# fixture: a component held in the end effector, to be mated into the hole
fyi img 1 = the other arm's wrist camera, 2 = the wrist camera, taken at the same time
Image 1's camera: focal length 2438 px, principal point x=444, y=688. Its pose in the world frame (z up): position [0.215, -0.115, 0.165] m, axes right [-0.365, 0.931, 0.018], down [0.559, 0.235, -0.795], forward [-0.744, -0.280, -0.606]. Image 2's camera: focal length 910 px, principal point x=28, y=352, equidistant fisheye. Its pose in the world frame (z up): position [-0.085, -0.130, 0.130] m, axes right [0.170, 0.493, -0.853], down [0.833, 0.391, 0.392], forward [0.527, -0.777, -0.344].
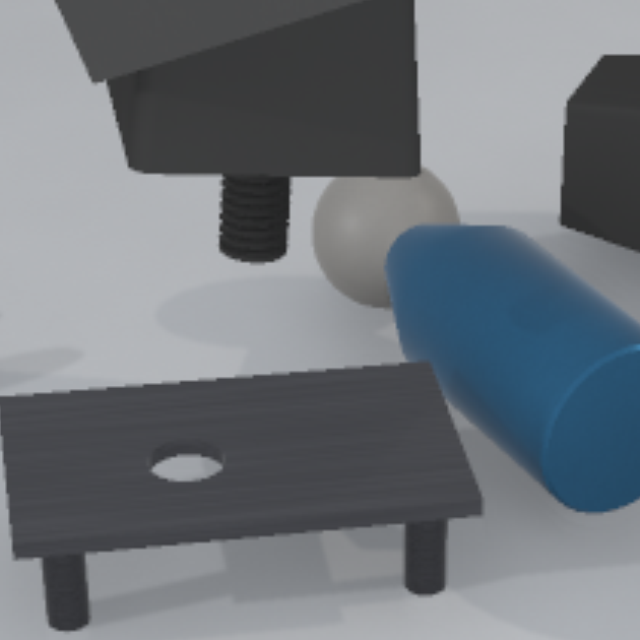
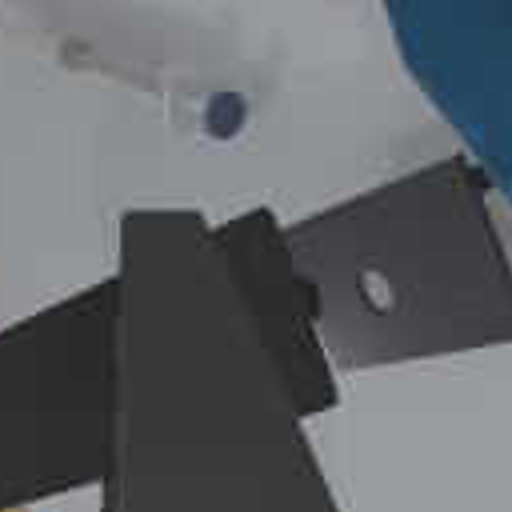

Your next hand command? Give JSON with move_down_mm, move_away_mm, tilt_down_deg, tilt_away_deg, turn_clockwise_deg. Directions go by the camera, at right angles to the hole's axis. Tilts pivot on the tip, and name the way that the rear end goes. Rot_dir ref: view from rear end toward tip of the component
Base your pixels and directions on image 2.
{"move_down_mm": 5.0, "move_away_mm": 10.0, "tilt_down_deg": 4, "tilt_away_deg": 6, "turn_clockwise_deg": 0}
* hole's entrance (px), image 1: x=186, y=460
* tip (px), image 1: x=252, y=250
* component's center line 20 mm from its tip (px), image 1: x=261, y=76
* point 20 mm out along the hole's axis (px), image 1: x=178, y=305
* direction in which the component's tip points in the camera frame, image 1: [-0.09, 0.84, 0.53]
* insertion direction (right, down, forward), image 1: [-0.02, 0.80, 0.61]
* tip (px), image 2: x=306, y=298
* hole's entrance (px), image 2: x=375, y=293
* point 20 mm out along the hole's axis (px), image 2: x=301, y=334
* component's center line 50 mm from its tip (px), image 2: x=53, y=399
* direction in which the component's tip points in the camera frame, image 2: [0.85, -0.31, 0.43]
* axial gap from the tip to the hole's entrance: 22.8 mm
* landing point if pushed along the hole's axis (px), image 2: x=393, y=252
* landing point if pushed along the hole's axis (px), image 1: x=258, y=425
